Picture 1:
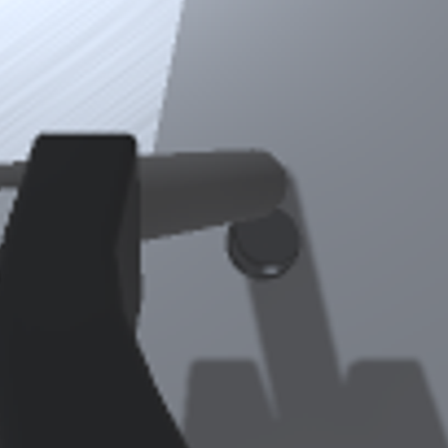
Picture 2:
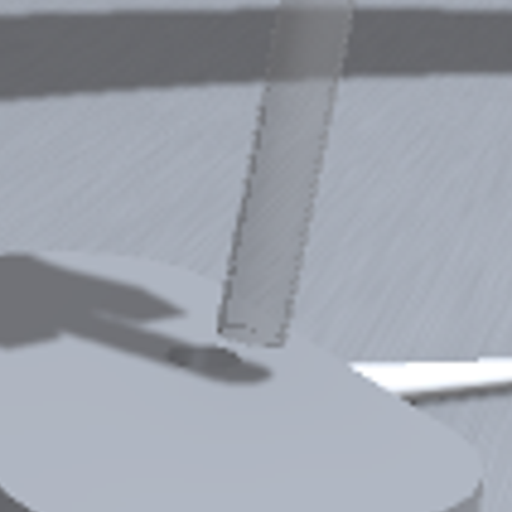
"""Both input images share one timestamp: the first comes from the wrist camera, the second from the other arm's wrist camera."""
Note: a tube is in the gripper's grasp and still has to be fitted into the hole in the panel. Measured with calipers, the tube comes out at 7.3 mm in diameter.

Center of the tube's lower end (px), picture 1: (252, 183)
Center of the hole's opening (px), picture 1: (263, 242)
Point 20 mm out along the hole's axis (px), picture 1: (255, 256)
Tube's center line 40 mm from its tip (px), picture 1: (161, 195)
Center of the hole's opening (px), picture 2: (203, 357)
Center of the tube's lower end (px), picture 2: (251, 336)
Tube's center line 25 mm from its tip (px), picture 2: (298, 95)
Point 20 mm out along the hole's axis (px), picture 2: (212, 171)
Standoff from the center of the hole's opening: 4.1 mm
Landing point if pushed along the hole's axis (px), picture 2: (248, 373)
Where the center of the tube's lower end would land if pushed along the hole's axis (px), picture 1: (254, 182)
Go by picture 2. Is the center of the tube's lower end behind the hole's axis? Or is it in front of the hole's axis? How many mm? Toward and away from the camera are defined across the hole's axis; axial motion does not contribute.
In front, 4.3 mm
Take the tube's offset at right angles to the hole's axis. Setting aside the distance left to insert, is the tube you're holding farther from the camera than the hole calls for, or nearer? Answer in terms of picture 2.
Nearer
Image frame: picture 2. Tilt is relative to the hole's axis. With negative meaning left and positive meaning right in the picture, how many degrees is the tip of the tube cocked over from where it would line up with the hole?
-8°
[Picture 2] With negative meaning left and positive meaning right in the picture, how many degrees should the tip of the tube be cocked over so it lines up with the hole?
8°
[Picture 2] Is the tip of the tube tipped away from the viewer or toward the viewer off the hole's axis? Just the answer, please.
Toward
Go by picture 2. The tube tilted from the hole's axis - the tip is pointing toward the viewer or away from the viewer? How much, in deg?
Toward, 5°
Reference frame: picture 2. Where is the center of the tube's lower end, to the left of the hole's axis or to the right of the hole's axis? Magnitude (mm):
Right, 4.8 mm
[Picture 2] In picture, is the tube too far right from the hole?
Yes
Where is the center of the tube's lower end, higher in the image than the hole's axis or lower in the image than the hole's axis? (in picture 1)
Higher
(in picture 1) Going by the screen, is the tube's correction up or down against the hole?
The correction is down on the screen.
